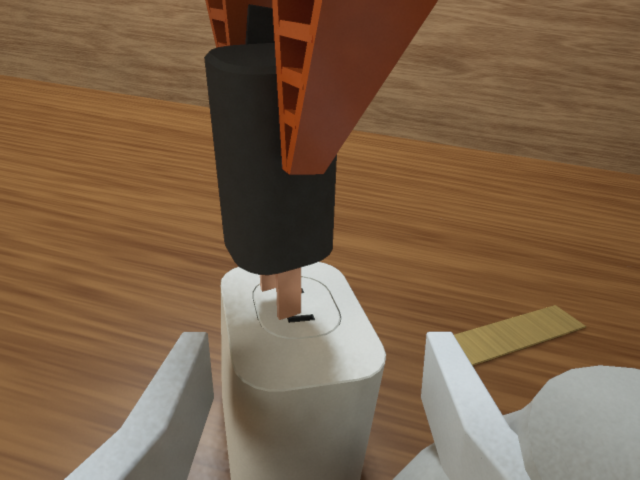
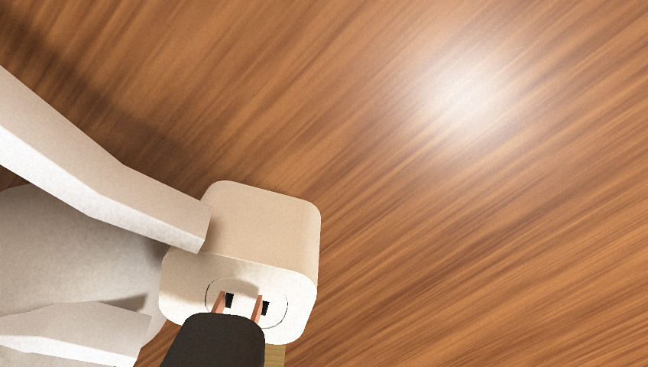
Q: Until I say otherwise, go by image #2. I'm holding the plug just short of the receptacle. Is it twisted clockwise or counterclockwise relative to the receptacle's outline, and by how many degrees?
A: Counterclockwise, 11 degrees.
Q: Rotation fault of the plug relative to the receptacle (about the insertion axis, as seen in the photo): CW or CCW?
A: CCW
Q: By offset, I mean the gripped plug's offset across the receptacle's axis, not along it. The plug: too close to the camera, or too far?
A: Too close
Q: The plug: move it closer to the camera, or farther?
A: Farther
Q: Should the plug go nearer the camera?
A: No
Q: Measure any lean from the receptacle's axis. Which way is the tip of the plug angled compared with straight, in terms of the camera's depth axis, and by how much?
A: Away from the camera, 5°
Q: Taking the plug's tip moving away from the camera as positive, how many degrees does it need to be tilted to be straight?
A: -5°
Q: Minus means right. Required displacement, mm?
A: -1.9 mm
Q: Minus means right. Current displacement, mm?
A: 1.9 mm
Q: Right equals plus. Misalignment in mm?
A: -1.9 mm
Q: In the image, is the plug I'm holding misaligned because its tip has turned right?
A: Yes
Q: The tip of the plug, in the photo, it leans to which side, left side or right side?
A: right
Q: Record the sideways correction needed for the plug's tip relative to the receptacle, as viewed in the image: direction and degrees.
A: Left, 3°
